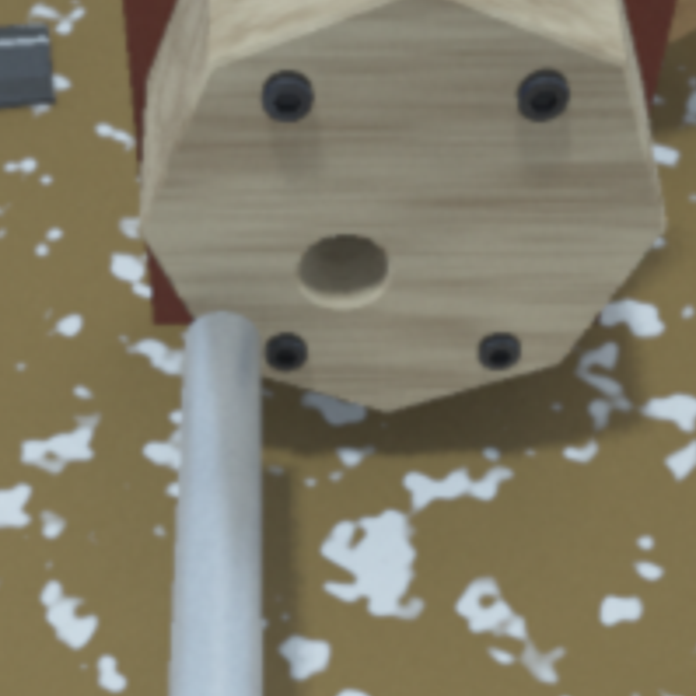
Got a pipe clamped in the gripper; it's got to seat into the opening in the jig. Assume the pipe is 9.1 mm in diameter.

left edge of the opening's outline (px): [298, 272]
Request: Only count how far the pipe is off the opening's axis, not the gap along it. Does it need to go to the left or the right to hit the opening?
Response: right
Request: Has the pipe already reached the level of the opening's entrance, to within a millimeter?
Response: no
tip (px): [222, 343]
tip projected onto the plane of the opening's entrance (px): [223, 308]
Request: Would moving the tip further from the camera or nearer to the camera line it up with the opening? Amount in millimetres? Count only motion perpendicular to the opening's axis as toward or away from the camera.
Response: 5.5 mm nearer
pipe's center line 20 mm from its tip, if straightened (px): [219, 474]
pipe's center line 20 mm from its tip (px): [220, 459]
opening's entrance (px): [343, 272]
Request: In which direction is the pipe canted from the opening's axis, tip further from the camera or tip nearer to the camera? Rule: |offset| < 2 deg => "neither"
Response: further
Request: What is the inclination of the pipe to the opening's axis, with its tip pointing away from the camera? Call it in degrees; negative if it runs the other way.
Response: +7
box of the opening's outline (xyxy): [299, 237, 388, 306]
